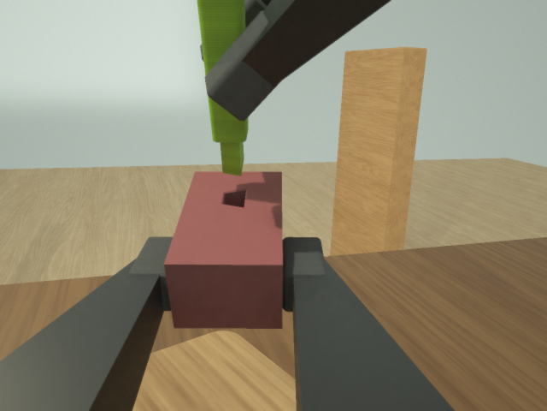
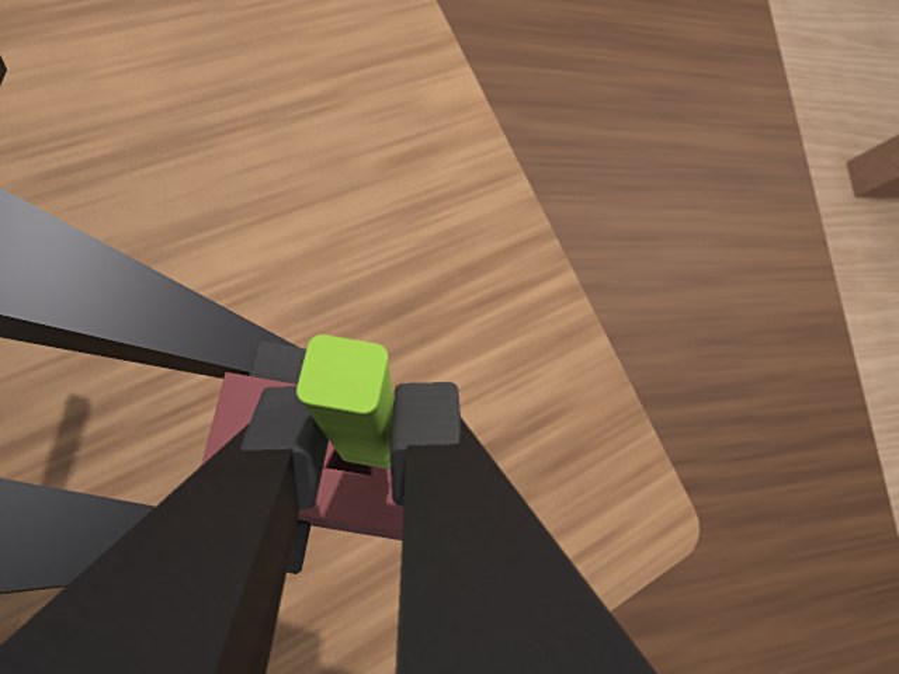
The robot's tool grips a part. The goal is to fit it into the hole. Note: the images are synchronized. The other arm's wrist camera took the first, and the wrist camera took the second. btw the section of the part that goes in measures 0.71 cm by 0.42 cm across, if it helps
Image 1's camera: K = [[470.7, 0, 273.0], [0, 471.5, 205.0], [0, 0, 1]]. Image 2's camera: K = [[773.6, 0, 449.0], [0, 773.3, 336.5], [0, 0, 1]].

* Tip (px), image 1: (233, 168)
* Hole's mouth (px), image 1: (234, 197)
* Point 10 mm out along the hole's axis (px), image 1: (232, 157)
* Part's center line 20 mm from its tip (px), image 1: (227, 82)
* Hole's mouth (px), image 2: (350, 457)
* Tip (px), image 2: (373, 453)
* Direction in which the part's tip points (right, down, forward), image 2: [-0.01, 0.35, 0.94]
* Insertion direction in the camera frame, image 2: [-0.10, 0.33, 0.94]
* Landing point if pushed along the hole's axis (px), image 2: (373, 459)
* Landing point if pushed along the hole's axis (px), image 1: (234, 189)

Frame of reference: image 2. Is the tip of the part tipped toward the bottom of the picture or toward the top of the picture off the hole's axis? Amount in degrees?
1.0° down

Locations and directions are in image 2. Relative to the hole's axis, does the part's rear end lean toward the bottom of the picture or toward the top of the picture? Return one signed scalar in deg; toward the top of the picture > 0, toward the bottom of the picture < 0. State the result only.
+1.0

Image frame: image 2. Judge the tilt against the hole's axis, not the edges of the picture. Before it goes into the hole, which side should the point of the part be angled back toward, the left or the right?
It should be angled back toward the left.

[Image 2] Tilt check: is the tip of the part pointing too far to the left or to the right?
right

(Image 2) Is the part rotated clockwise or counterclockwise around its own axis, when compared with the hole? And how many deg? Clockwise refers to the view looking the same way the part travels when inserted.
1.6° clockwise

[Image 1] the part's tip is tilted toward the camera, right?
no

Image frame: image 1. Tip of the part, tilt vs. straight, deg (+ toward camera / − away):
-5.2°
